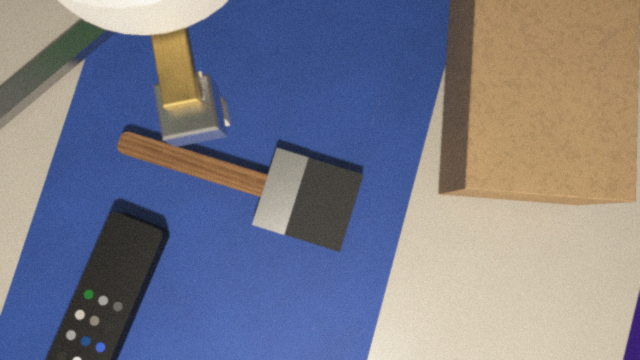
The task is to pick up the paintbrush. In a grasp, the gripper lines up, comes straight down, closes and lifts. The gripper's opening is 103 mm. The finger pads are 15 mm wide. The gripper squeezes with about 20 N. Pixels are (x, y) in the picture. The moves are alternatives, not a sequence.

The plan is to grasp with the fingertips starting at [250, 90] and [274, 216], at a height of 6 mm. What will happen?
A finger hits the paintbrush on the way in.

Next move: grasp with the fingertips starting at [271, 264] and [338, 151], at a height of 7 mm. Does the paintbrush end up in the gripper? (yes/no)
yes
